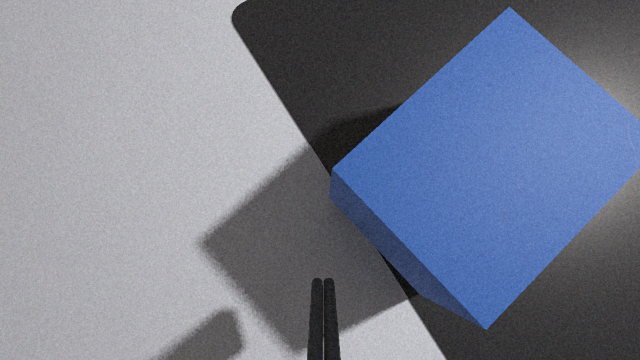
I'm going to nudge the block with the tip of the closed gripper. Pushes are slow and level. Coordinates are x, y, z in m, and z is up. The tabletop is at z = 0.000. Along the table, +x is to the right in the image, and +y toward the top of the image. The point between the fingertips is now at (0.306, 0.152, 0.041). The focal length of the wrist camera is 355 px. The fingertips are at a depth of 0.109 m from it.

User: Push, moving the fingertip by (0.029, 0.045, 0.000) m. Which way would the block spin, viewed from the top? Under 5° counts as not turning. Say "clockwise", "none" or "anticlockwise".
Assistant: clockwise
